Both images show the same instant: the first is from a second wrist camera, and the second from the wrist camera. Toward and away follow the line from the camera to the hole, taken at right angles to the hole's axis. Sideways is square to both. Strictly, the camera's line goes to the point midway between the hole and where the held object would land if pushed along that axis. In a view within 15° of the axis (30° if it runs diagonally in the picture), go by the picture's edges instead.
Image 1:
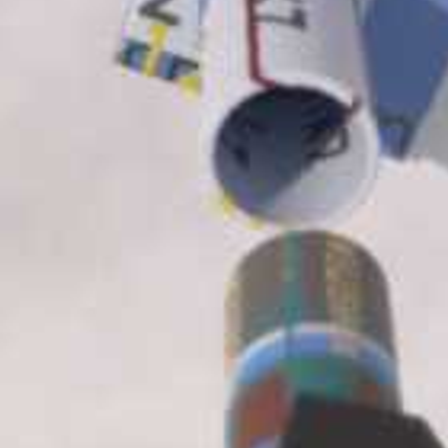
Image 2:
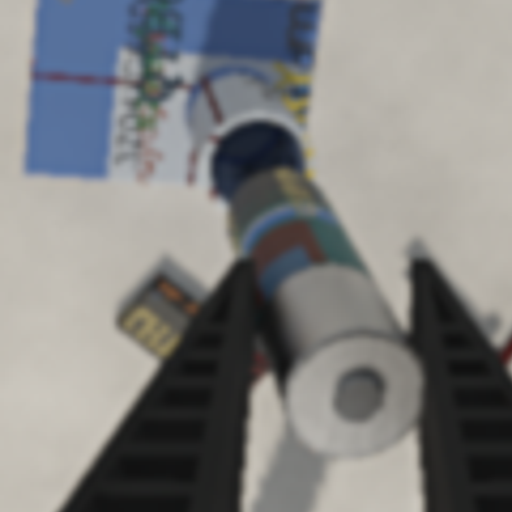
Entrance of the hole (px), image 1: (290, 157)
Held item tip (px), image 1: (308, 299)
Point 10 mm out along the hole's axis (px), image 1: (293, 196)
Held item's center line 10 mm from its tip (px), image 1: (310, 349)
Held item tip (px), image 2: (278, 219)
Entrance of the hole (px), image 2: (258, 166)
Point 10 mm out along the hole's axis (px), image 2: (264, 180)
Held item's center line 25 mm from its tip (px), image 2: (302, 273)
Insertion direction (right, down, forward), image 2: [-0.18, -0.38, 0.91]
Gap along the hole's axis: 34.3 mm
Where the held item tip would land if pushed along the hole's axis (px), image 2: (254, 164)
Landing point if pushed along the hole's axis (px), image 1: (295, 152)

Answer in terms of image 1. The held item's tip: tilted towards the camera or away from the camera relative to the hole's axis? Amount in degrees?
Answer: 0°
